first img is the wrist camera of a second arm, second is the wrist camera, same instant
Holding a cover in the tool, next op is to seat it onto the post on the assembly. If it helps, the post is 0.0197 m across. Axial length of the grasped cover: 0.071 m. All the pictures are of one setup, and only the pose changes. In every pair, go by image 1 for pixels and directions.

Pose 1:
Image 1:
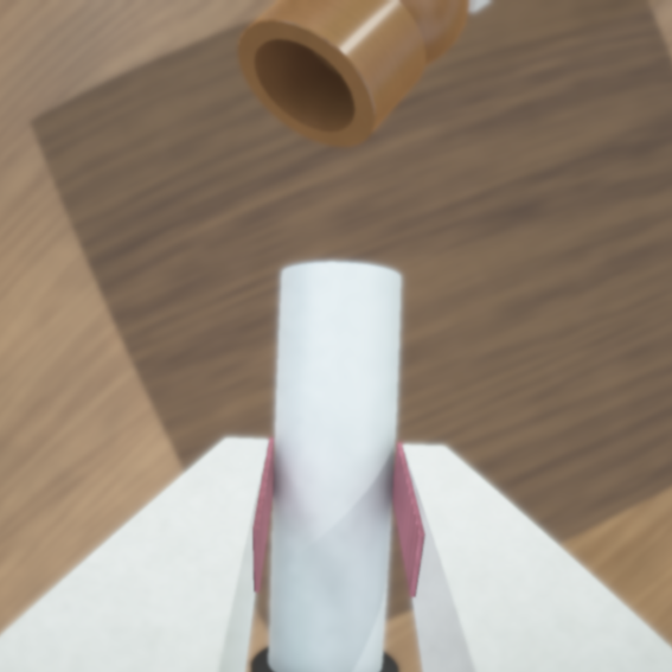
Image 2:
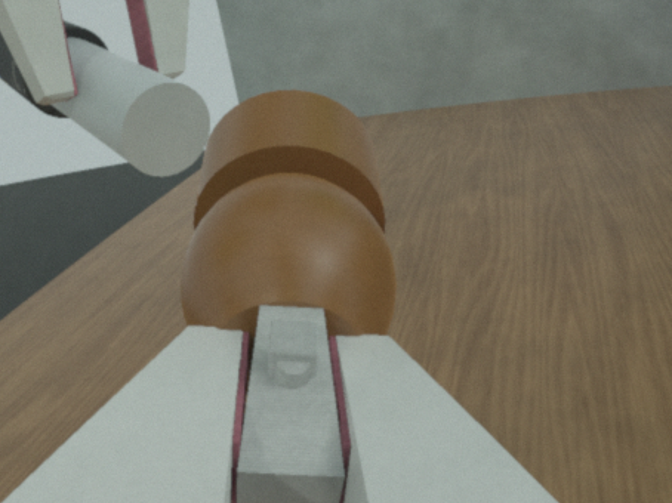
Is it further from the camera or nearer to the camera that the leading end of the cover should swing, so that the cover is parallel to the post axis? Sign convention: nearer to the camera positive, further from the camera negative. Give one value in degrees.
-15
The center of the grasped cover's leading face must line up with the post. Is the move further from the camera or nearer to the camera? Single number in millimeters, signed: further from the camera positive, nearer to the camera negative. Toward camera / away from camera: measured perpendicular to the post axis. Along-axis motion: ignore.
1
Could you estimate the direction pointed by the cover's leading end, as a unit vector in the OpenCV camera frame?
[-0.56, 0.81, -0.18]

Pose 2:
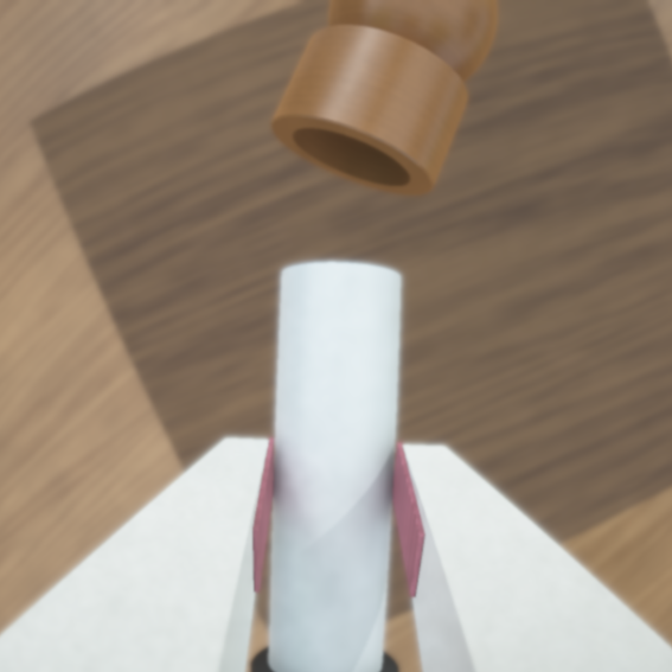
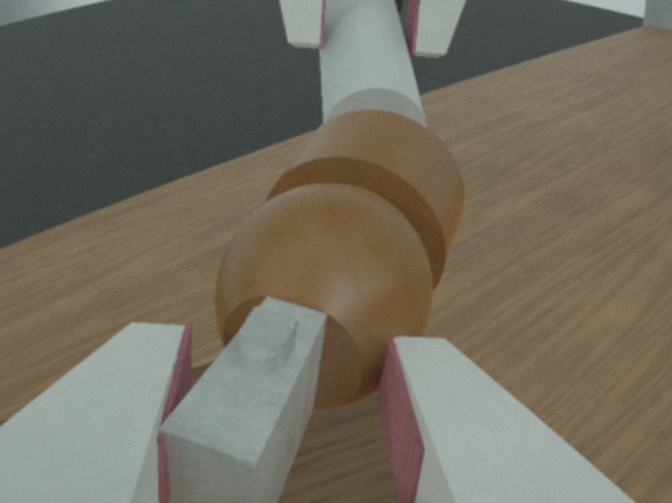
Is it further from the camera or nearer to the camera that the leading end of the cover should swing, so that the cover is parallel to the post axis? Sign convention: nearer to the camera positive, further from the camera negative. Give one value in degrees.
4
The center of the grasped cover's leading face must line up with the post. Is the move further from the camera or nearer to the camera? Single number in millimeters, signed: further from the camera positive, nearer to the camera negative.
2
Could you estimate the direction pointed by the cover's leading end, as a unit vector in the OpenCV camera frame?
[-0.37, 0.92, 0.12]

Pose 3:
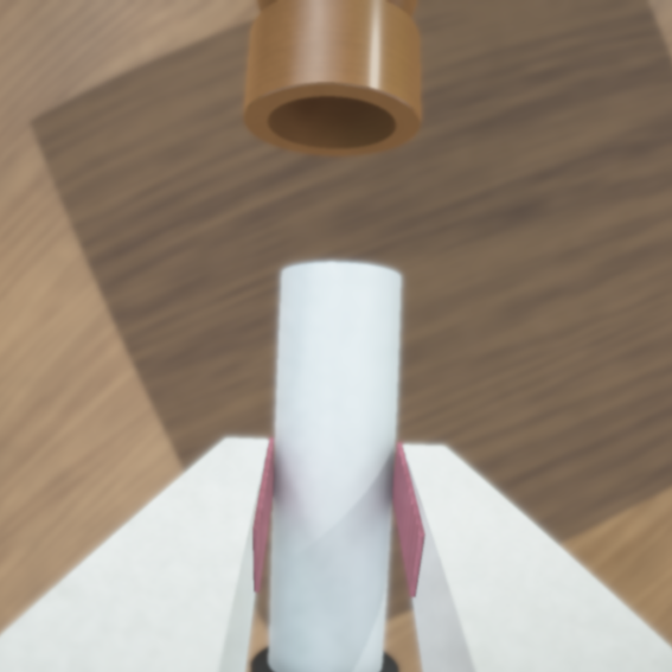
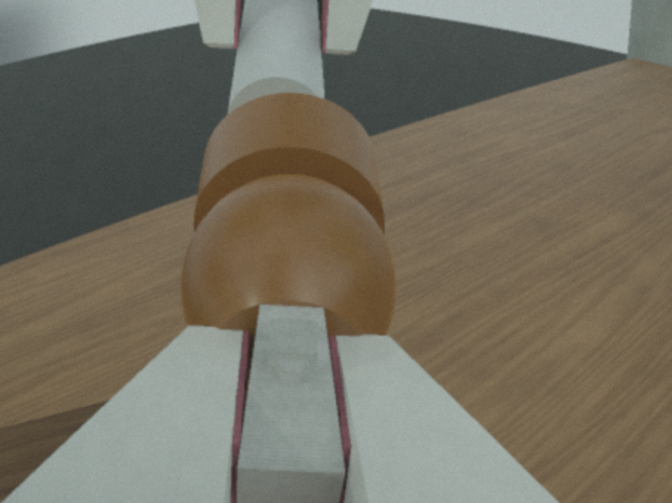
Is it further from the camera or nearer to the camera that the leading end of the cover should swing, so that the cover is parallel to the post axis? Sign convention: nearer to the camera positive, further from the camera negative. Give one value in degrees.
0
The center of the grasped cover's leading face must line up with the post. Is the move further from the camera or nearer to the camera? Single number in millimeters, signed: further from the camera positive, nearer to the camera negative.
5
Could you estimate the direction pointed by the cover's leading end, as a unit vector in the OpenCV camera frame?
[-0.04, 1.00, 0.04]
